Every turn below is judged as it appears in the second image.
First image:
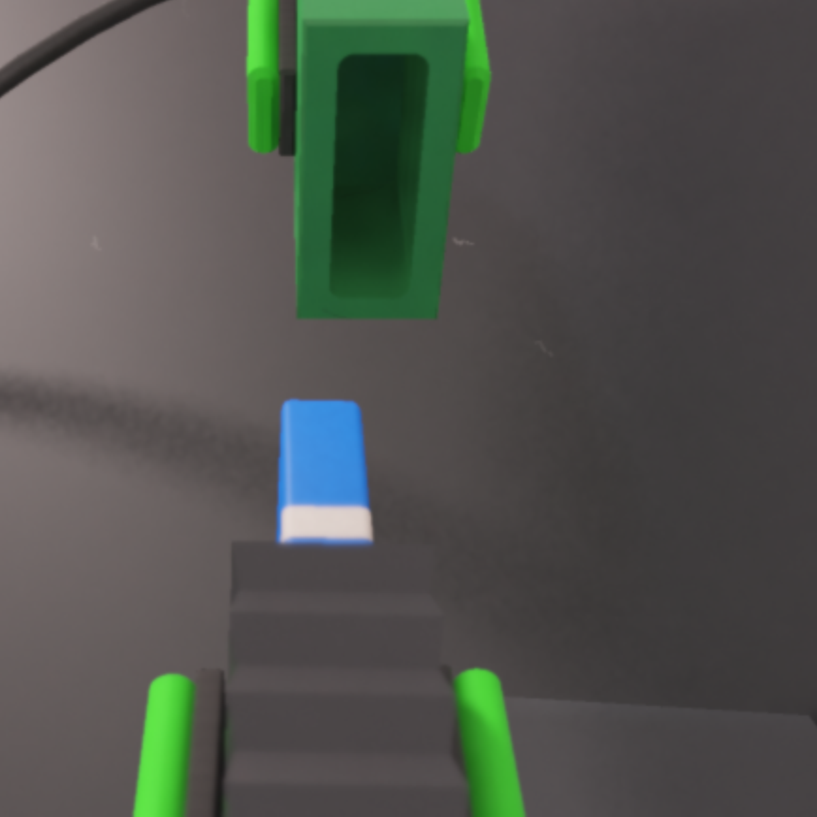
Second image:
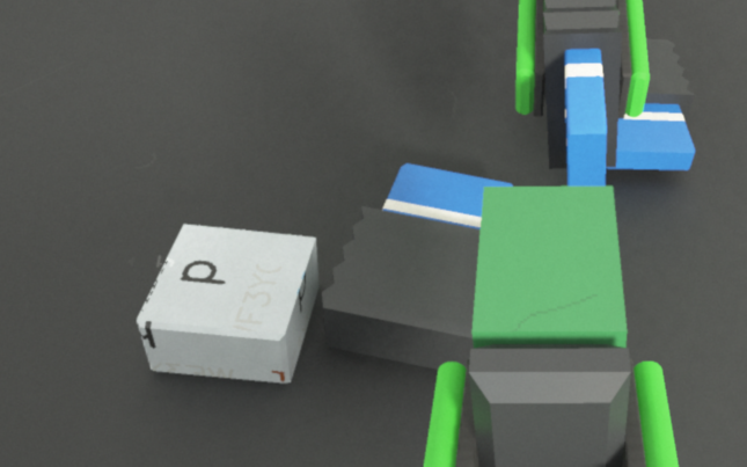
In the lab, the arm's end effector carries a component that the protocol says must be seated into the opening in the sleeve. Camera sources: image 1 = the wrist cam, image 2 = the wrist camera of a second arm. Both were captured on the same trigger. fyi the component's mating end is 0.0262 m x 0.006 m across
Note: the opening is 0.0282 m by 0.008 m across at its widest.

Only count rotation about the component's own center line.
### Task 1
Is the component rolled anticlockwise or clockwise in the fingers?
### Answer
anticlockwise

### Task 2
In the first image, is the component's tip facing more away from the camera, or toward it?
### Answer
away

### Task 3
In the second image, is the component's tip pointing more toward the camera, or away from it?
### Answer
toward
